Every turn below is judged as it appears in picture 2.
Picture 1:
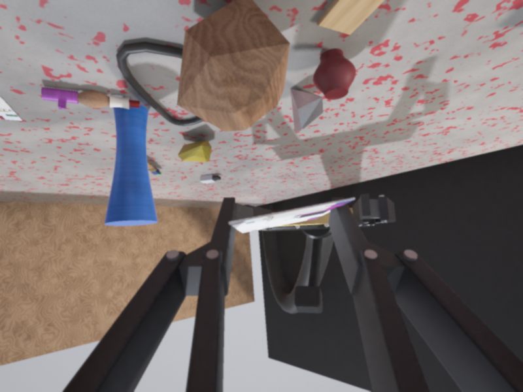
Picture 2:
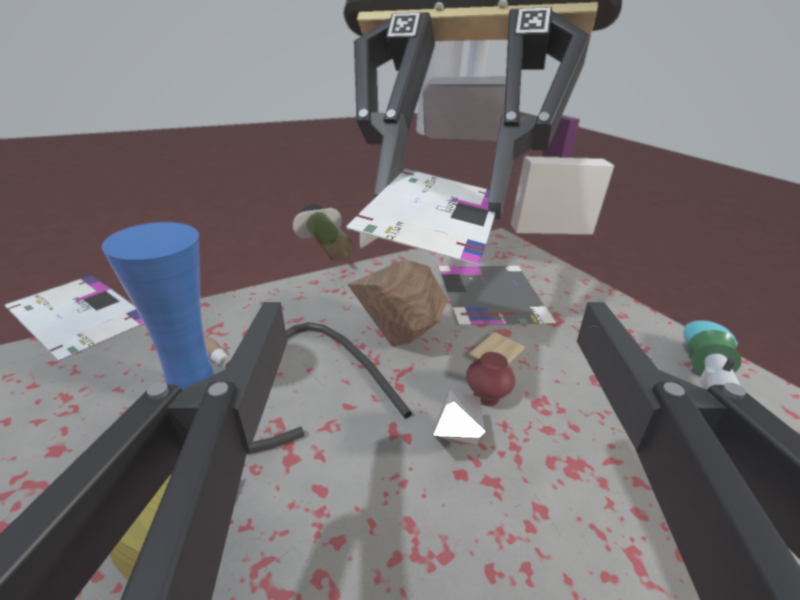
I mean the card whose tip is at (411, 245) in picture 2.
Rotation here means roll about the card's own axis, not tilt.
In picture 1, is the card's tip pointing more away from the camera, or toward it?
away

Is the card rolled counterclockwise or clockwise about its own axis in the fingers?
clockwise
